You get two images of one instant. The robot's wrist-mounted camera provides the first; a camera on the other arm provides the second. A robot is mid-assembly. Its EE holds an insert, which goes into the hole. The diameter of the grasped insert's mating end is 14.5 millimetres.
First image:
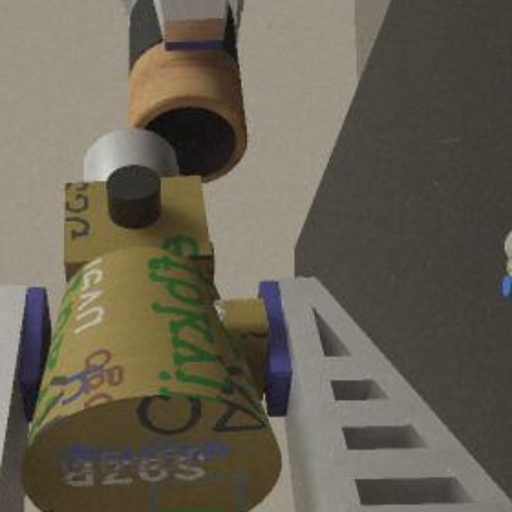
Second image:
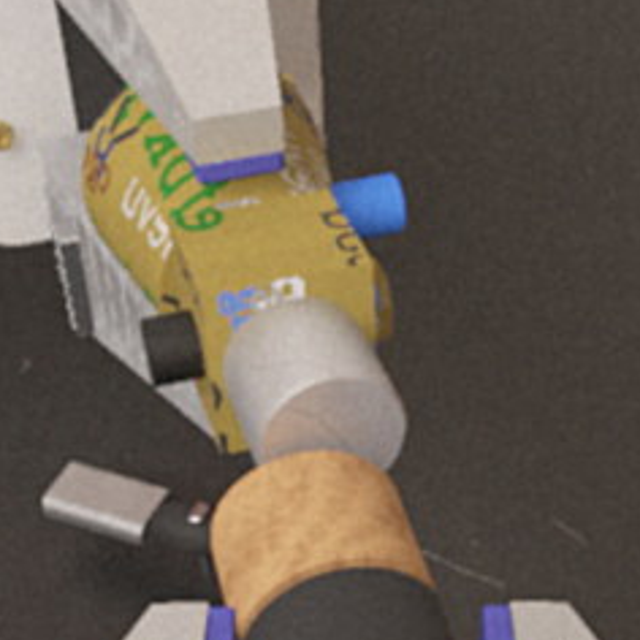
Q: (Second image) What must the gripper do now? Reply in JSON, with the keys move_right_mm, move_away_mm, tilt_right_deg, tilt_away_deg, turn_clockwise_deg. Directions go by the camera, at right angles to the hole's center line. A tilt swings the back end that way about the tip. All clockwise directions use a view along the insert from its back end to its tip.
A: {"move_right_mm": -4.8, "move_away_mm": 8.1, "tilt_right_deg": 4, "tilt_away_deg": -2, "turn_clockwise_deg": 0}
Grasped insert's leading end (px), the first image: [130, 163]
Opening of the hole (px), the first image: [187, 144]
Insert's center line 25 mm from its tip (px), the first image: [138, 281]
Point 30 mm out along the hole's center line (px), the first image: [196, 297]
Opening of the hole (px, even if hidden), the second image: [305, 522]
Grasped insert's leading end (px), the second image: [332, 441]
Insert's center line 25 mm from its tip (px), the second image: [265, 303]
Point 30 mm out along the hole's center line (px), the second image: [247, 340]
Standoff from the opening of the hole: 0.6 mm
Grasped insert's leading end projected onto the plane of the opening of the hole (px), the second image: [334, 445]
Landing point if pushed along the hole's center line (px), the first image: [130, 161]
